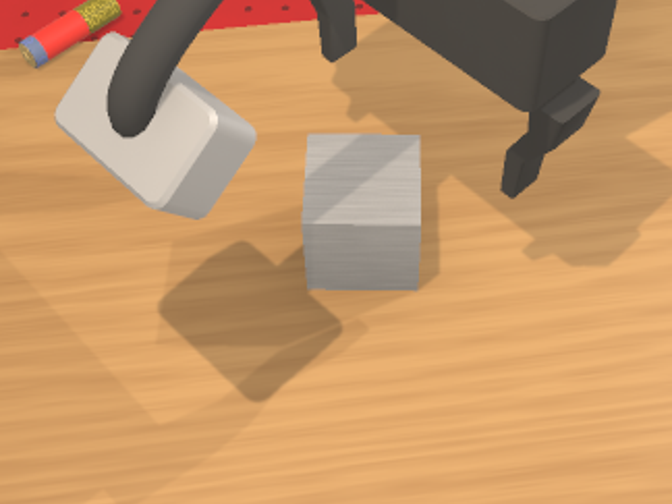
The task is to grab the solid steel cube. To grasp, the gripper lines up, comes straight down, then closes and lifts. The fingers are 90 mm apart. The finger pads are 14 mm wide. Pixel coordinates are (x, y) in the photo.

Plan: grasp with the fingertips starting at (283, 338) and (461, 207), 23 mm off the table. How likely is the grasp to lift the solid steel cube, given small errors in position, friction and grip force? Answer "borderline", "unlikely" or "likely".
unlikely
